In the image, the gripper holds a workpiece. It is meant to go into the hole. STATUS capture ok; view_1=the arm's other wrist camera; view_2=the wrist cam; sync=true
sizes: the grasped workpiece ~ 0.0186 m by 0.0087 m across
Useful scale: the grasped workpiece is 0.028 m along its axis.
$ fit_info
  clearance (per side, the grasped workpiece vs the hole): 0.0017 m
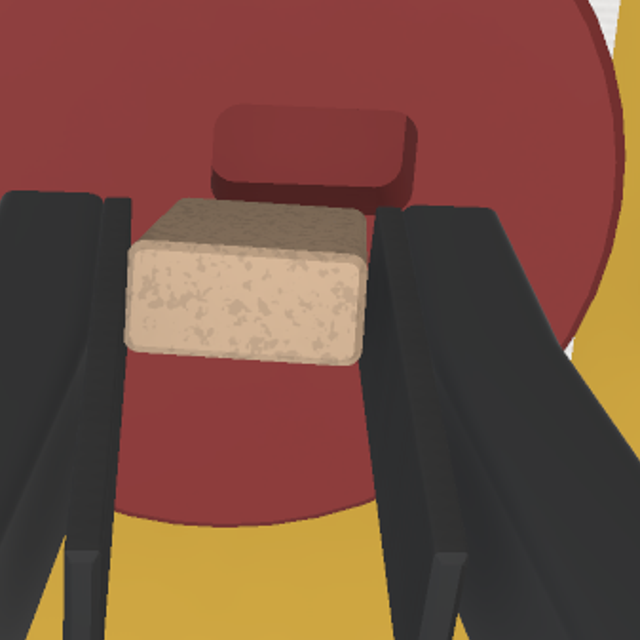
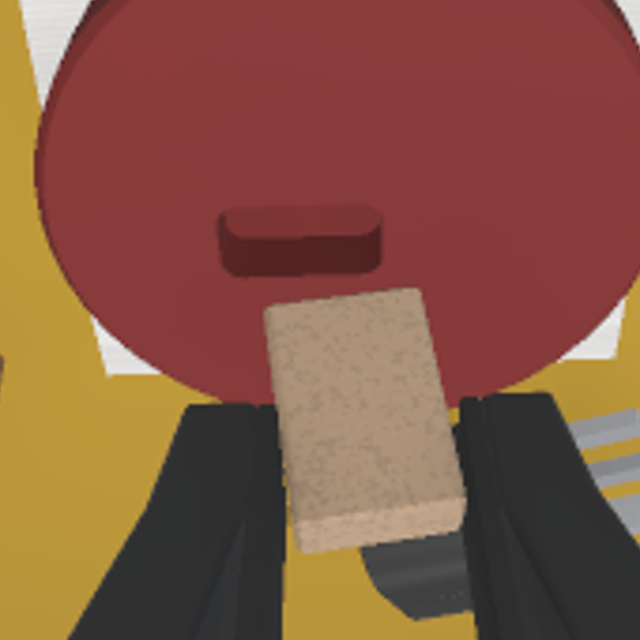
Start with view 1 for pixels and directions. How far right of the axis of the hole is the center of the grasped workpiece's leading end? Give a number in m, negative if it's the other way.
-0.006

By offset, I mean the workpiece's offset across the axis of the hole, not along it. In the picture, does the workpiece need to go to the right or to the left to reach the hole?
It needs to go to the right.

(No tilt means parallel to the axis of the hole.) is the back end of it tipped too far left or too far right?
left

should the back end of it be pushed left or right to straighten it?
right

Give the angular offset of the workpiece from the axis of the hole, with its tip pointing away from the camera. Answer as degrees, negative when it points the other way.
16

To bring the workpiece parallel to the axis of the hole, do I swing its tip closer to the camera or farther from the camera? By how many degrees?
closer, 16°

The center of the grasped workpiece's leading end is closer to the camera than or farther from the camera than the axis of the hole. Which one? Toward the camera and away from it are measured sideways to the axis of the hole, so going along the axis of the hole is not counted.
farther
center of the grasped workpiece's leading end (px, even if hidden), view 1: (268, 247)
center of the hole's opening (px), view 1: (314, 160)
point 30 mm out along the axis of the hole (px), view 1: (341, 278)
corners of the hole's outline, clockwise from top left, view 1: (215, 102), (420, 111), (410, 216), (209, 209)
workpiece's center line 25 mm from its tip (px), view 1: (247, 296)
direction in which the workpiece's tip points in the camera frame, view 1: [0.00, -0.04, 1.00]
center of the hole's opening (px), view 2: (300, 241)
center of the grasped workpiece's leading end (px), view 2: (342, 312)
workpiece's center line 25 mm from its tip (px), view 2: (376, 503)
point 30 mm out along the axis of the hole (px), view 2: (294, 408)
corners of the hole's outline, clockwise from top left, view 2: (213, 208), (382, 202), (383, 273), (223, 278)
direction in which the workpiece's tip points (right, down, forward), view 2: [-0.20, -0.83, 0.53]
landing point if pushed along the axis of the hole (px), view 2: (341, 224)
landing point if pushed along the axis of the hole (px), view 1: (260, 182)

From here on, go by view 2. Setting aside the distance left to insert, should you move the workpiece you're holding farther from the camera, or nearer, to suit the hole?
Farther

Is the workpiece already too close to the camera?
Yes
